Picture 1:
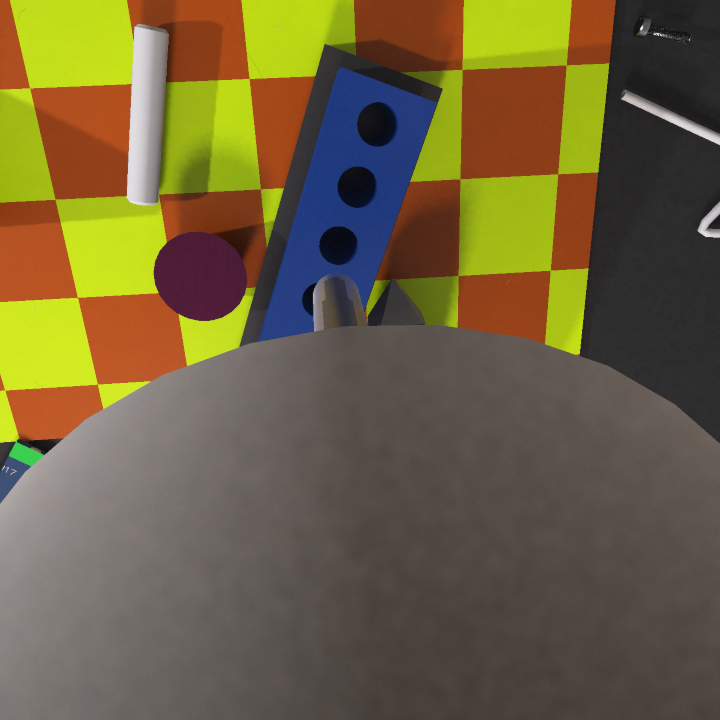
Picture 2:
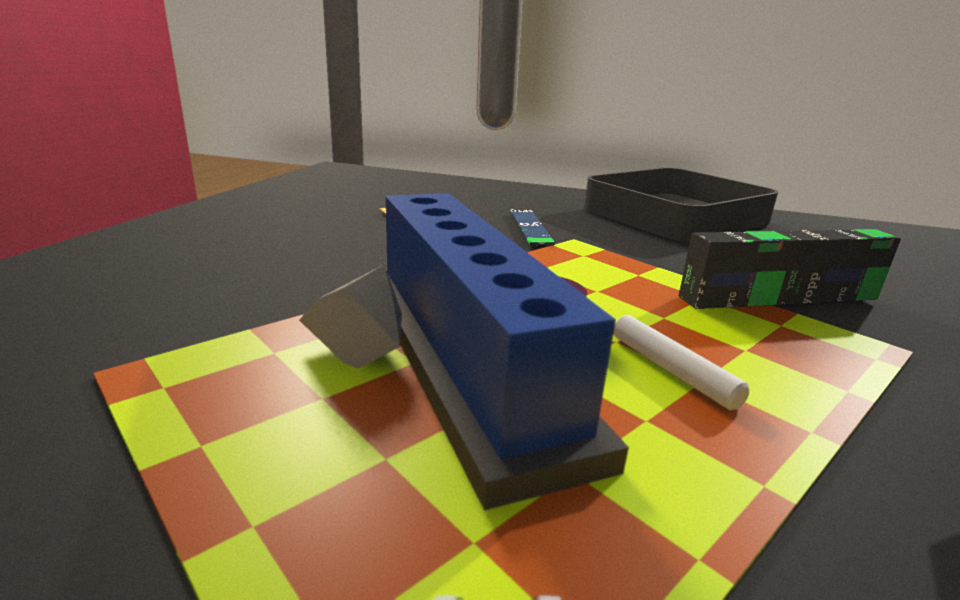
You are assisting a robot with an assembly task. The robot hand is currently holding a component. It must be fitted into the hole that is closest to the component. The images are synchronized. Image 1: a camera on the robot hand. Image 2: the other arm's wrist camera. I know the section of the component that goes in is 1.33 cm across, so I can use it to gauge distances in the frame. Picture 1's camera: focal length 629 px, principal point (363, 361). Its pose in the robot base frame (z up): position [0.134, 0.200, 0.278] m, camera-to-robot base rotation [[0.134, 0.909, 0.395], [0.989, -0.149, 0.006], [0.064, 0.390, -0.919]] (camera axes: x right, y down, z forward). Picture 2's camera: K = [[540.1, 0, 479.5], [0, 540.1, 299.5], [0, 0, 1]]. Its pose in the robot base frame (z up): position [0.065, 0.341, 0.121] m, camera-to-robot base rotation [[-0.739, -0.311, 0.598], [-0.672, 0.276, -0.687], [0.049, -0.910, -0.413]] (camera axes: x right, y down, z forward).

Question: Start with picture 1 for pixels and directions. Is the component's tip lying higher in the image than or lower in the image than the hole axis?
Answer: Lower
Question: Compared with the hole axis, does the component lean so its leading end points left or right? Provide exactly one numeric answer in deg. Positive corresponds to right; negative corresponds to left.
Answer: -1
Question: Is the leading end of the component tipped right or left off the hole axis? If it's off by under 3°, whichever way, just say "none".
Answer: none
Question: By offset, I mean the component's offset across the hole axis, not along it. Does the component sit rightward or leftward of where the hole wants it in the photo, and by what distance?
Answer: Leftward, 2.3 mm
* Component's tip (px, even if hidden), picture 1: (335, 289)
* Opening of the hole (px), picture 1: (338, 245)
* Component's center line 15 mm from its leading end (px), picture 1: (337, 305)
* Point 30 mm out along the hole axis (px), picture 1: (341, 266)
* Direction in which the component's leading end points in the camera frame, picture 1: [-0.08, -0.39, 0.92]
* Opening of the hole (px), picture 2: (488, 258)
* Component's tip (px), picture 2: (495, 129)
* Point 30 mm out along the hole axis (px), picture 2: (493, 176)
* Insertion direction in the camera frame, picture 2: [-0.05, 0.91, 0.41]
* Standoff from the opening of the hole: 44.9 mm
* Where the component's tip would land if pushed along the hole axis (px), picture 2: (487, 255)
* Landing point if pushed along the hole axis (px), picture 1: (332, 254)
